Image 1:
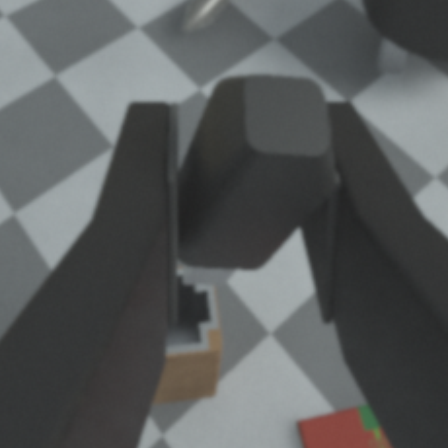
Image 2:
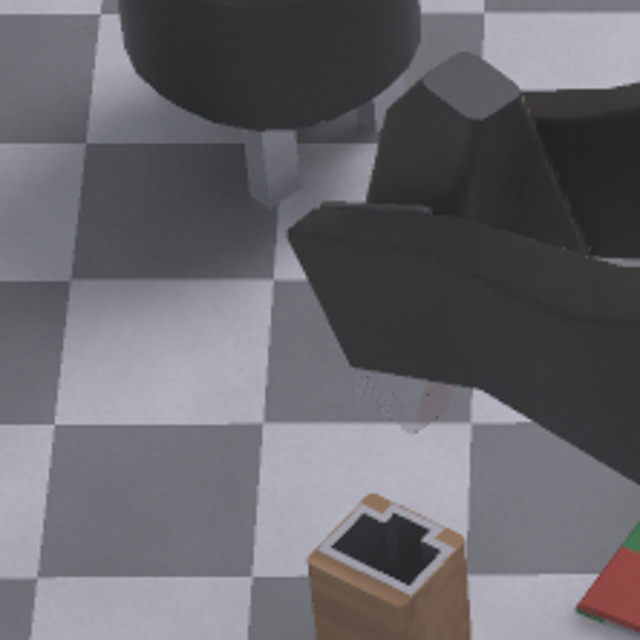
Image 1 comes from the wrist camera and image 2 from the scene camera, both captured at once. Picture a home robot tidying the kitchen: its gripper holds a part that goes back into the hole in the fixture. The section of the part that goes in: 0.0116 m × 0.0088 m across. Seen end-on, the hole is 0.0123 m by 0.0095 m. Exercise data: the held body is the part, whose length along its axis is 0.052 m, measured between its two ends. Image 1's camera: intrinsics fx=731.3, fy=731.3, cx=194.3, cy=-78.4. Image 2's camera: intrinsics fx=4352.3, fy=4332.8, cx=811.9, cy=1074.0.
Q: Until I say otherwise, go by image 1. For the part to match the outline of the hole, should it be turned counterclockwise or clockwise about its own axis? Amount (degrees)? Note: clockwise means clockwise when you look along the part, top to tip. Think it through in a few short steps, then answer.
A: Across its tip, its midline runs from [176, 245] to [229, 248]
Matched to the hole, that would run from [176, 247] to [229, 245]
So it's rolled about 6° clockwise
Answer: counterclockwise, 6 degrees
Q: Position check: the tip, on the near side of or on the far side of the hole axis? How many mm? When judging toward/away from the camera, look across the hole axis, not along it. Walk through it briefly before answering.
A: Image 1: tip at [203, 246], hole at [178, 309]
Image 2: tip at [393, 398], hole at [386, 549]
Let g be the gap along the axis, d the offset away from image 1's camera, and s the offset to the right in image 1
s ≈ 3.9 mm
In image 1 it looks 9.1 mm out along the axis: 0.37 g + 0.93 d - 0.03 s = 9.1
In image 2 it looks 18.6 mm out along the axis: 0.69 g + 0.53 d + 0.49 s = 18.6
Solving: g = 23.9 mm, d = 0.4 mm
Answer: far side, 0.4 mm
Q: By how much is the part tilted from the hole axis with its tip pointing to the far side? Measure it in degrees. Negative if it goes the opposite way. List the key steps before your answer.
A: Tip at [203, 246]
50 mm back along its center line: [282, 119]
If it were straight, that would be at [214, 48]
The difference has a component of 60.8 px to the near side
At about 7.04 px/mm, that's 60.8 / 7.04 = 8.6 mm
Its top leans asin(8.6 / 50) = 10° that way, so its tip points to the far side
Answer: 10
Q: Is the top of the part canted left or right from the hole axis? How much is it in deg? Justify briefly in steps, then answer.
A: Tip at [203, 246]
50 mm back along its center line: [282, 119]
If it were straight, that would be at [214, 48]
The difference has a component of 66.6 px right
At about 8.65 px/mm, that's 66.6 / 8.65 = 7.7 mm
Its top leans asin(7.7 / 50) = 9° that way, so its tip points left
Answer: right, 9 degrees
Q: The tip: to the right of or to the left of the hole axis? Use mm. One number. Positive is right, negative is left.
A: 3.9
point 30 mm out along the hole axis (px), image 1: [179, 229]
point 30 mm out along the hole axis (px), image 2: [371, 381]
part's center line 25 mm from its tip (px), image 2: [429, 252]
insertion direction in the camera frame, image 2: [-0.02, 0.59, 0.81]
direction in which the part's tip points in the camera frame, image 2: [-0.25, 0.58, 0.78]
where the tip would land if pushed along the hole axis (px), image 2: [405, 531]
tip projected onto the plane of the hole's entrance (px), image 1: [199, 308]
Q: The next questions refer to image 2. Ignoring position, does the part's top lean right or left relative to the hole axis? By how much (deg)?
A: right, 13 degrees
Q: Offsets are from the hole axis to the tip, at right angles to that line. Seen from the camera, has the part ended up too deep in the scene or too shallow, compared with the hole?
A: Too deep
